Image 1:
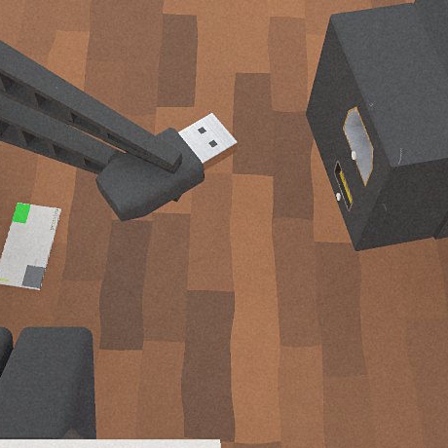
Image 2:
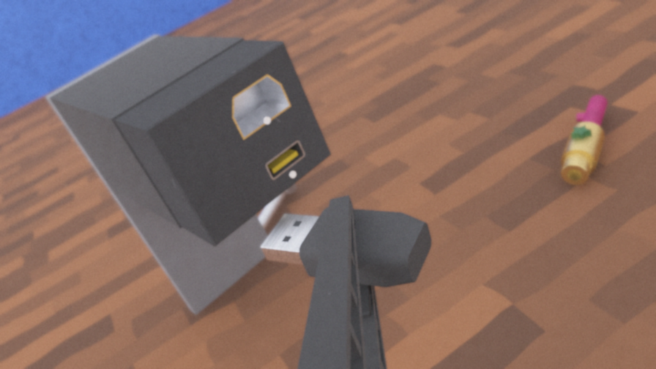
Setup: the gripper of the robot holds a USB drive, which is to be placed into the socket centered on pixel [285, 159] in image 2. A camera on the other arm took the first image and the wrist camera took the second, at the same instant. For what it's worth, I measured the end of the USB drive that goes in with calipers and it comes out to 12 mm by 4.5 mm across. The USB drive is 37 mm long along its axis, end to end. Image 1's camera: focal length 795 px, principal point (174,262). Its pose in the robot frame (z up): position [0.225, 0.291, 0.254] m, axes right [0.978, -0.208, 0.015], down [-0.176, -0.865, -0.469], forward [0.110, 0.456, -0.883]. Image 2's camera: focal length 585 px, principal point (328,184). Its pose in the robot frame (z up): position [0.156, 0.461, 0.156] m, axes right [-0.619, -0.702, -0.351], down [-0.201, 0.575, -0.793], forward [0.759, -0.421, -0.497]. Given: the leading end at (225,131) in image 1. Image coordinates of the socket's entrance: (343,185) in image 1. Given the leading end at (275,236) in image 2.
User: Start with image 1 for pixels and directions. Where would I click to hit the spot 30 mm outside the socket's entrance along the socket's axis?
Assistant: (231,205)

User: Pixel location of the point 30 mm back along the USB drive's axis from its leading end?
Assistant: (131,186)

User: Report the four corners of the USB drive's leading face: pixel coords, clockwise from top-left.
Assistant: (212,112), (237,141), (237,151), (212,122)

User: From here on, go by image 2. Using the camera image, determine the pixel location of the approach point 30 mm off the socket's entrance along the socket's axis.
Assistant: (352,180)

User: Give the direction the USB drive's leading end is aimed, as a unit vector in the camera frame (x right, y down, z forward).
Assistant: [-0.86, -0.04, 0.51]

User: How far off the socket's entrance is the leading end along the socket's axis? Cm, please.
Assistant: 2.6 cm

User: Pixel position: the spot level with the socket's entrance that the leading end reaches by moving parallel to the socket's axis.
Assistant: (223,210)

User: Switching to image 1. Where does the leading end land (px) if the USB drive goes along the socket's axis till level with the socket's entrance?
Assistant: (316,116)

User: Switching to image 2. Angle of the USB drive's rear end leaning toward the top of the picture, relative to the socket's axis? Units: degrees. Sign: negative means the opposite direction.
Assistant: 14

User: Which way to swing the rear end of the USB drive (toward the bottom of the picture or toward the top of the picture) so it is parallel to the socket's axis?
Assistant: down

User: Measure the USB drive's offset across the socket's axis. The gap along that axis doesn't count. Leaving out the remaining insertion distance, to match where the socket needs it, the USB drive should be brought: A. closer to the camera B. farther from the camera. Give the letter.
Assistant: B

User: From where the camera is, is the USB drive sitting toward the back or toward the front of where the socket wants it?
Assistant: front

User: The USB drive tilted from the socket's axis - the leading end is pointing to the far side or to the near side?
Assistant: near side

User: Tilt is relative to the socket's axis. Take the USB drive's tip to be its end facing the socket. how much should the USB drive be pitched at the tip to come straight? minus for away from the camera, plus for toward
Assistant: -17°
